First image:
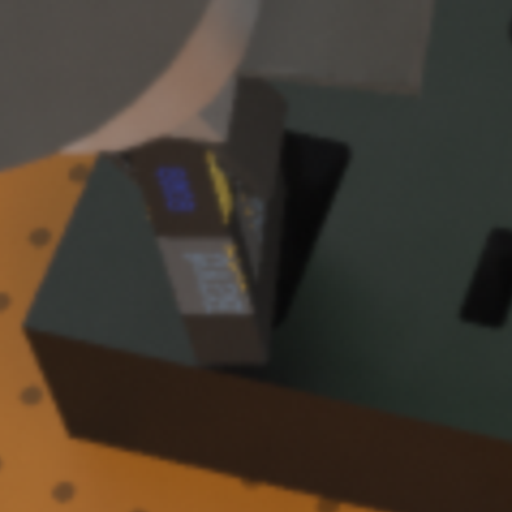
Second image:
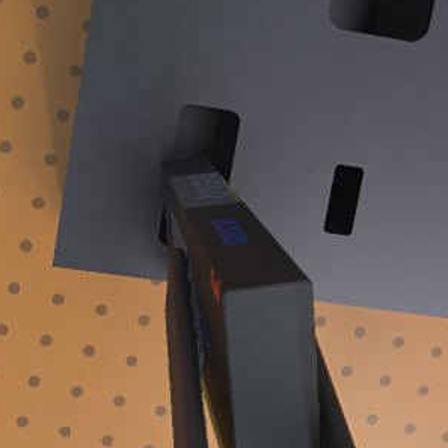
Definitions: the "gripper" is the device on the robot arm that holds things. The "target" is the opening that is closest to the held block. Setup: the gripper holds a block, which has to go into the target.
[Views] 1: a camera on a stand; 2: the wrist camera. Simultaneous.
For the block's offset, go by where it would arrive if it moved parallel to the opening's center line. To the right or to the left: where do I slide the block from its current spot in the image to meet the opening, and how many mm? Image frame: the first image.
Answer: To the right, 7.7 mm
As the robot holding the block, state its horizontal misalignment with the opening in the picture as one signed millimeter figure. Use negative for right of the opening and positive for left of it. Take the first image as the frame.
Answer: +7.7 mm
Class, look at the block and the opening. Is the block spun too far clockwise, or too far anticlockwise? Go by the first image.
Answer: anticlockwise
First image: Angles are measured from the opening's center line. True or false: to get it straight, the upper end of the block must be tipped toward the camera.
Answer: False
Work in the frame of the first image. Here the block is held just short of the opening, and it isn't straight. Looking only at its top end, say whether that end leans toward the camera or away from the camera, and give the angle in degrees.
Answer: Toward the camera, 3°
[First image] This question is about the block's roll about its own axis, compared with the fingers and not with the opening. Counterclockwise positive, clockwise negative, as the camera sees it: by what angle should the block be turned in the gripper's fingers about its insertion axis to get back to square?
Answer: -8°
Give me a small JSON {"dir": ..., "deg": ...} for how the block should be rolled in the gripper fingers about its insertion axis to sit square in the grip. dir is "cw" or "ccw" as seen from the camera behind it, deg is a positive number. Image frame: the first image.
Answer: {"dir": "cw", "deg": 8}
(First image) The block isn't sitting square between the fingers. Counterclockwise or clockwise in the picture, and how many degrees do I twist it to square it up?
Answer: Clockwise, 8°
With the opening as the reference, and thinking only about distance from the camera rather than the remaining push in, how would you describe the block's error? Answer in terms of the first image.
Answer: Closer to the camera than the target
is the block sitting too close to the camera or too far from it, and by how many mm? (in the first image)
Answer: too close to the camera, 9.0 mm
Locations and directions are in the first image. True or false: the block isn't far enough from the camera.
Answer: True
